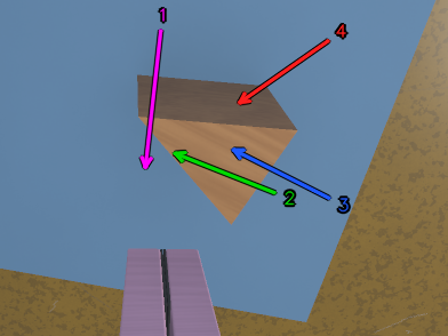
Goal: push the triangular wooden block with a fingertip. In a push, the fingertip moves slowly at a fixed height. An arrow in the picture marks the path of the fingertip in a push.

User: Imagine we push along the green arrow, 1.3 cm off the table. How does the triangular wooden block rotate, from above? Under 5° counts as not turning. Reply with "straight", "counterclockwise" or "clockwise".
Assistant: clockwise
